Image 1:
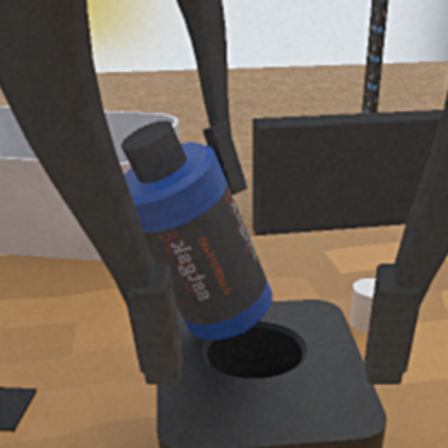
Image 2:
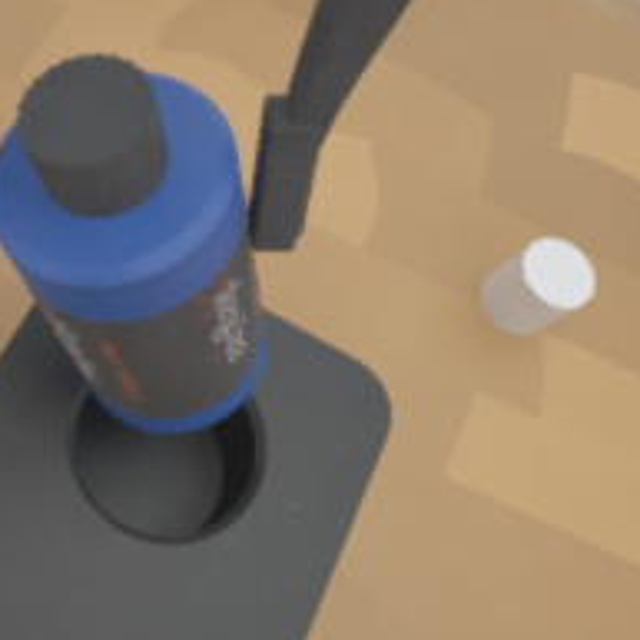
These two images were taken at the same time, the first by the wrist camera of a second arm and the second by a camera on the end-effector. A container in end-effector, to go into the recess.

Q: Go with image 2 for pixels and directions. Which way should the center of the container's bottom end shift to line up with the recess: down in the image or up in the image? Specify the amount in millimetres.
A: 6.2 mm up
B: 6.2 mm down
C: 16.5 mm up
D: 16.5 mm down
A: D
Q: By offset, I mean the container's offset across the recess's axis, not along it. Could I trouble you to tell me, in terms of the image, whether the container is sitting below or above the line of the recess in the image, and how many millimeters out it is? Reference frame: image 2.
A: Above, 16.5 mm
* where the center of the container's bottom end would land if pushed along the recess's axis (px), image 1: (232, 330)
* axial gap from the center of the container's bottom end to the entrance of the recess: 8.4 mm
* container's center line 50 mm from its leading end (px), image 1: (179, 203)
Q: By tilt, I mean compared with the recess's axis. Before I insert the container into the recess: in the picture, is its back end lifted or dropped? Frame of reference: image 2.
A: Lifted
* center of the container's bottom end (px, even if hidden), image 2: (174, 348)
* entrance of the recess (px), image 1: (254, 348)
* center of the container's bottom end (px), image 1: (231, 312)
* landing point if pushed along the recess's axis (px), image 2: (166, 361)
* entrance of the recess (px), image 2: (168, 439)
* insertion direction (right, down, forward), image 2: [-0.15, 0.38, 0.91]
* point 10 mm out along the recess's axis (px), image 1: (254, 326)
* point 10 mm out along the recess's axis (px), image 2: (178, 428)
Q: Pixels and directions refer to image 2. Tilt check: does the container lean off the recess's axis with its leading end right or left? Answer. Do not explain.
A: right
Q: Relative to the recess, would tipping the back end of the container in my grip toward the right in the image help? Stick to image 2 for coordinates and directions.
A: Yes
